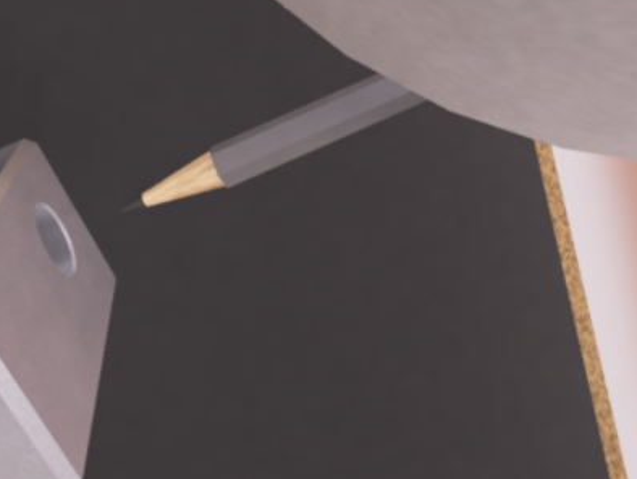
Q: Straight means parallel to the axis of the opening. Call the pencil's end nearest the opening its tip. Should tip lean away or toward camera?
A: toward
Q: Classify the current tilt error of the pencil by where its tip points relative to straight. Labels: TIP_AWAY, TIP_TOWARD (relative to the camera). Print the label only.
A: TIP_AWAY
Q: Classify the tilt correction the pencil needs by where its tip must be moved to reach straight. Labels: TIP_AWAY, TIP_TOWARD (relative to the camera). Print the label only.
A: TIP_TOWARD
